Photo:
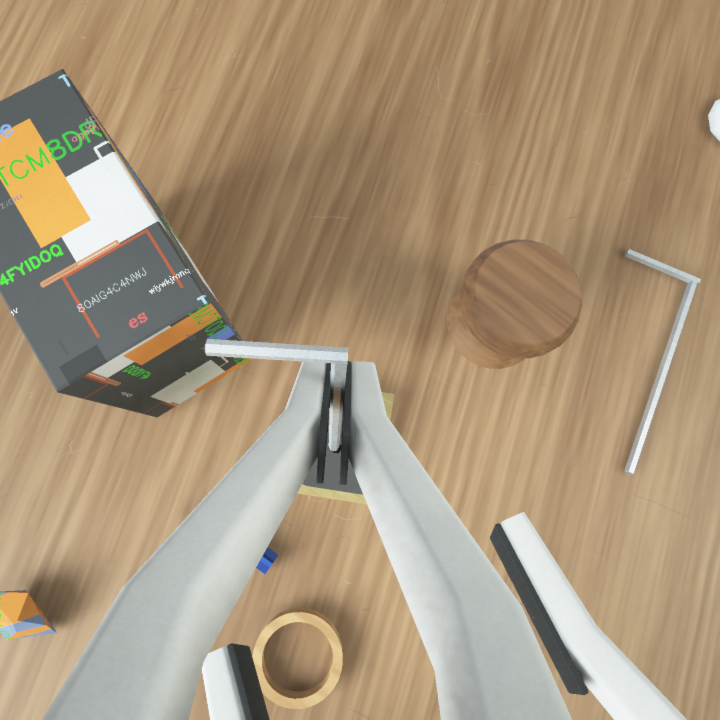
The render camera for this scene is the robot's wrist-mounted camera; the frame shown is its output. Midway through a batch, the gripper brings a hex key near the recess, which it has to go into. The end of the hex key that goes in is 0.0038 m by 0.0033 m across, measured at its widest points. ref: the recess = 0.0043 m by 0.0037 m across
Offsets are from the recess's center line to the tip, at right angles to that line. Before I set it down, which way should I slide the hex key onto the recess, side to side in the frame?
Right
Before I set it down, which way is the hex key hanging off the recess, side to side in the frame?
Left
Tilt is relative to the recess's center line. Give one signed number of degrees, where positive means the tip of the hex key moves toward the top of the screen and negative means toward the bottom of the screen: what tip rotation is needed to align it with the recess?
12.3
